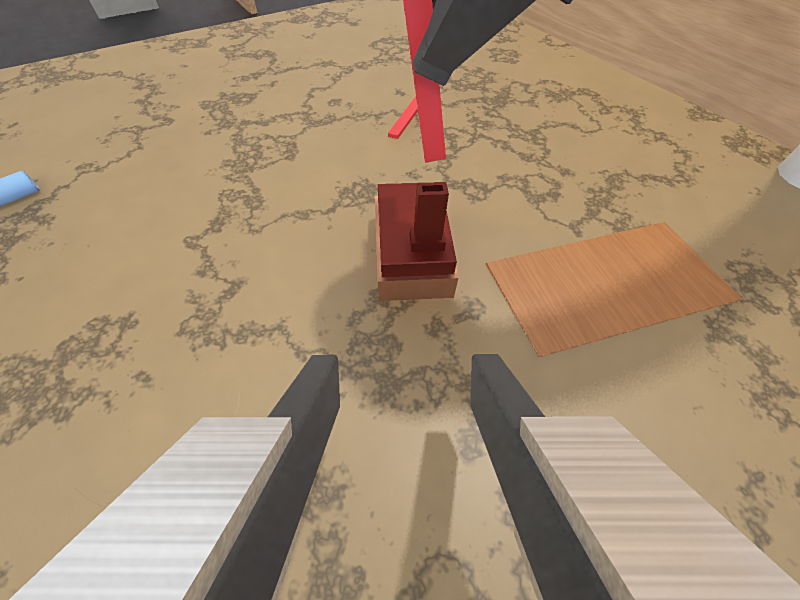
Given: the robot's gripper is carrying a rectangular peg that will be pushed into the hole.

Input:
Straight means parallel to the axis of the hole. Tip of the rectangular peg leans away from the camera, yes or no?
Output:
No

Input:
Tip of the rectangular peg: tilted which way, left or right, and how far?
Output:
12° to the right

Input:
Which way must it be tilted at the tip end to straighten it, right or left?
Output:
left
